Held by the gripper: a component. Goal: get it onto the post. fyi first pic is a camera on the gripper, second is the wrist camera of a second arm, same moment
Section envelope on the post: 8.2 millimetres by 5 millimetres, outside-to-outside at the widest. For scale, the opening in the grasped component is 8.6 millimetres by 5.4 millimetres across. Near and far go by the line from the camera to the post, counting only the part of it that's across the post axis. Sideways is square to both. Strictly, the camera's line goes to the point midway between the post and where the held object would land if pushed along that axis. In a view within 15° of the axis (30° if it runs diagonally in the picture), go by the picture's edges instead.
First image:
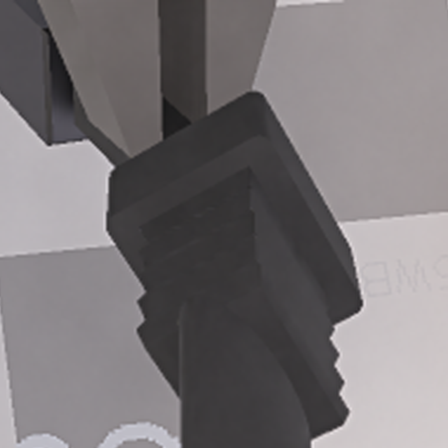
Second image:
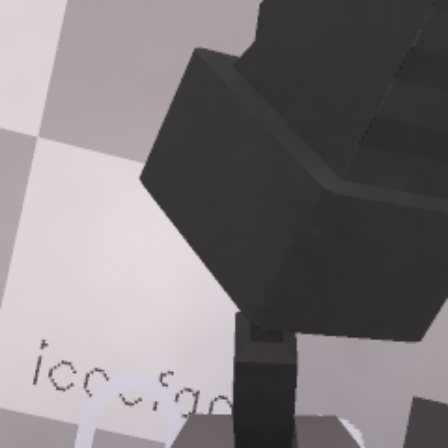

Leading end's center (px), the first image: [232, 214]
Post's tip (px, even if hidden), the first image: [210, 202]
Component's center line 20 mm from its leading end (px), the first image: [240, 312]
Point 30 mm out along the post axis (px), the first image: [347, 337]
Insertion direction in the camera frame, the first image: [-0.40, -0.56, 0.73]
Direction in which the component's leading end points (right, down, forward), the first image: [-0.02, -0.60, 0.80]
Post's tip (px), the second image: [266, 324]
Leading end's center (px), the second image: [277, 260]
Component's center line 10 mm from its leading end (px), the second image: [336, 146]
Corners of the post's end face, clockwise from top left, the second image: [250, 307], [281, 308], [283, 342], [250, 341]
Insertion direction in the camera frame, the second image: [-0.02, 0.83, 0.56]
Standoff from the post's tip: 7 mm
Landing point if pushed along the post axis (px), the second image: [273, 334]
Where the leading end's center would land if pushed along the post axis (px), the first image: [205, 188]
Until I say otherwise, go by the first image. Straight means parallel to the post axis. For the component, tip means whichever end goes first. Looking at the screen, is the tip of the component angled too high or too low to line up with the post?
Too high
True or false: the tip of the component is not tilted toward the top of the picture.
False
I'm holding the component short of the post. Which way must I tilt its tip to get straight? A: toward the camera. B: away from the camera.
A
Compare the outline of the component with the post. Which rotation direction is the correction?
Clockwise
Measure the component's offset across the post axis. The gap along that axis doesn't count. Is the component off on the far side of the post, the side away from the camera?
No
